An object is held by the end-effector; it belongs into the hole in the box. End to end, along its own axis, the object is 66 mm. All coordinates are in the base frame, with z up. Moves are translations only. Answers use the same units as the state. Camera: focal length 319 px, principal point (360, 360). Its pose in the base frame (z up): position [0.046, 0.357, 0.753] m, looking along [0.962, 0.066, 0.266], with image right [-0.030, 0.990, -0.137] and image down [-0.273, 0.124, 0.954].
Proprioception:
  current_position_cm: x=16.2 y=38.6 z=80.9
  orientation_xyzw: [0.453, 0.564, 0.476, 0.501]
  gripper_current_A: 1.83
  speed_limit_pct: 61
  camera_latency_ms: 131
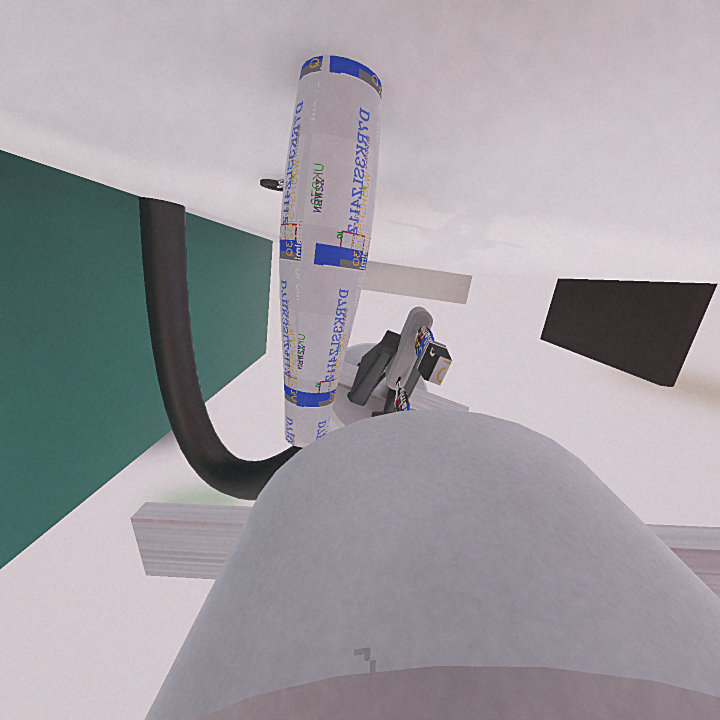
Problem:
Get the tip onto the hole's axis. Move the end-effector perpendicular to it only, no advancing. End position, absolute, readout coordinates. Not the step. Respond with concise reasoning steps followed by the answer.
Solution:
Now at x=16.2 y=38.6 z=80.9
Move by x=0.0 y=0.0 z=-0.1
x: 16.2 + 0.0 = 16.2
y: 38.6 + 0.0 = 38.6
z: 80.9 - 0.1 = 80.8
=> x=16.2 y=38.6 z=80.8
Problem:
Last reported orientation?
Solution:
[0.453, 0.564, 0.476, 0.501]
